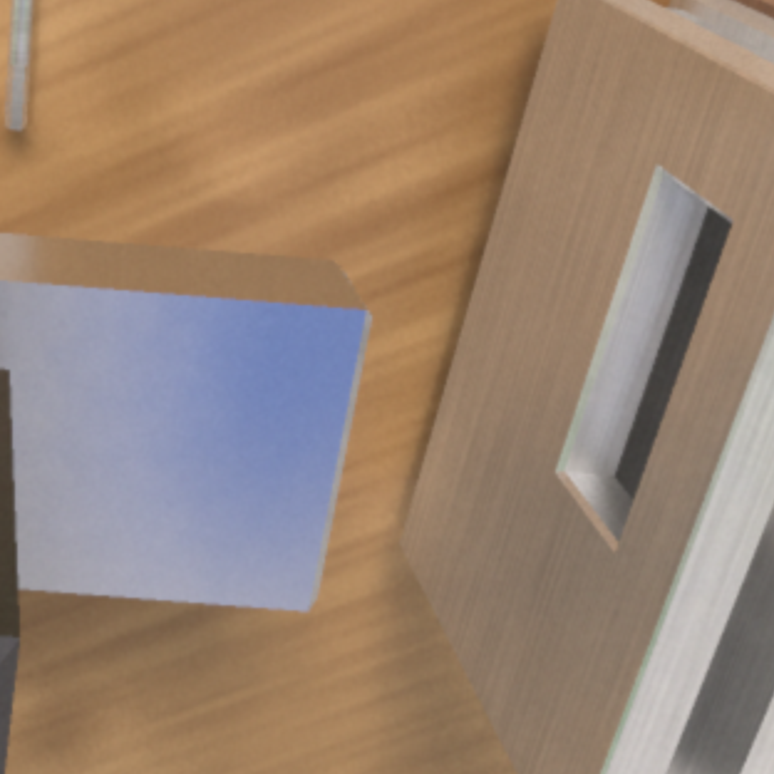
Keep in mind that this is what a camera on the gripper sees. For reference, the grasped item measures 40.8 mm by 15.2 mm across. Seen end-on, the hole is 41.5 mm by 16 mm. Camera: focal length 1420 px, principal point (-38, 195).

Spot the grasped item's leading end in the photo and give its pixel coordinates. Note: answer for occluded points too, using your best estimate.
(331, 436)
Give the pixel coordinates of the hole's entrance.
(636, 358)
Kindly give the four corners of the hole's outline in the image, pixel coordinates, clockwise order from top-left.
(658, 172), (727, 224), (614, 544), (559, 470)
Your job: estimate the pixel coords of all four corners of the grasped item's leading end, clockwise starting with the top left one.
(345, 273), (372, 316), (317, 598), (295, 540)
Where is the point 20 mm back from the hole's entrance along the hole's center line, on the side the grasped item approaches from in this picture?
(473, 340)
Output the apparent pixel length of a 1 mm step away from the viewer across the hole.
4.6
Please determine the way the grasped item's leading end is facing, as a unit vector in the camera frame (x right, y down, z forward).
[1.00, 0.08, 0.01]
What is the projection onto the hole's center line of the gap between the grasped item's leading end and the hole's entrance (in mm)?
32.4 mm
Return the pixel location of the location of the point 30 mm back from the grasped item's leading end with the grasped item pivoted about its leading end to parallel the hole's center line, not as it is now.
(92, 410)
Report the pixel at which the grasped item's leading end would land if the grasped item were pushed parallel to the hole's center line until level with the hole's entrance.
(583, 463)
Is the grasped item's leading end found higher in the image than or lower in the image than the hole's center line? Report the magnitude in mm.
lower, 13.3 mm
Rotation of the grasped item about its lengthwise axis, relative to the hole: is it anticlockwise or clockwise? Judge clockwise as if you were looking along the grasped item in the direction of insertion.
anticlockwise
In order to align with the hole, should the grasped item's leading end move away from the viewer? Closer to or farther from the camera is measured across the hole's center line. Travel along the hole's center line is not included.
no
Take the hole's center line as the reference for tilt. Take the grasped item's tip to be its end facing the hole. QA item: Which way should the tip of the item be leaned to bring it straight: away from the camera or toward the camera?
The tip should be leaned 3° away from the camera.
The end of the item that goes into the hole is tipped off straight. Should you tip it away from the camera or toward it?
away
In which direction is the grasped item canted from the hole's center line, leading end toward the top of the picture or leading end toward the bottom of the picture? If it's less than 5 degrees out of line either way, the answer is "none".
none
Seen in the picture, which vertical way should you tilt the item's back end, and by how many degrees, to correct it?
Up, 2°
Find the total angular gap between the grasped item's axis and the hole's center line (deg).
3 degrees
